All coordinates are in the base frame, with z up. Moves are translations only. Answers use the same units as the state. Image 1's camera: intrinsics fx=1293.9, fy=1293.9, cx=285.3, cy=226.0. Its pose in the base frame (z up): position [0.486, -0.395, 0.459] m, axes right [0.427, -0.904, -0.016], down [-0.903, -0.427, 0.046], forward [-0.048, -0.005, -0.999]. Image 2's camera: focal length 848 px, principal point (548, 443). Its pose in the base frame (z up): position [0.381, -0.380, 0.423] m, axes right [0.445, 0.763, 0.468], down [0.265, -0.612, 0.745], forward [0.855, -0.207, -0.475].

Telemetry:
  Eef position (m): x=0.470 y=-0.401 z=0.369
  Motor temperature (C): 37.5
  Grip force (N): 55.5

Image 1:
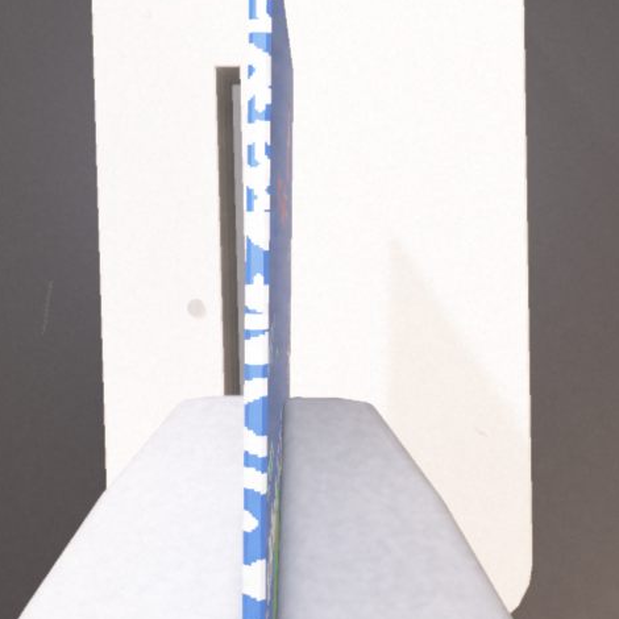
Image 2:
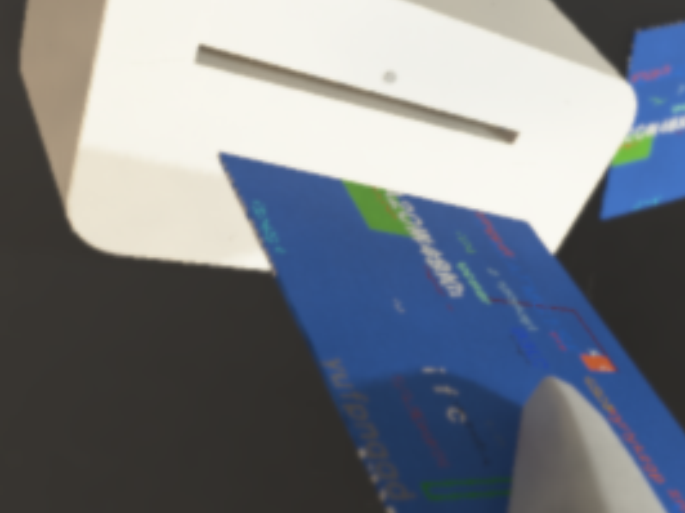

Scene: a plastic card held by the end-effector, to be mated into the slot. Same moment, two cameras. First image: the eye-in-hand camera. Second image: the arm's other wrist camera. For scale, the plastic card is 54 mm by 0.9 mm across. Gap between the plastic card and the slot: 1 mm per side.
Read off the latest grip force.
55.5 N
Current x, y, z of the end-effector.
x=0.470 y=-0.401 z=0.369
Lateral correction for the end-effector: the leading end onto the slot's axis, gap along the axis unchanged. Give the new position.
x=0.468 y=-0.395 z=0.369
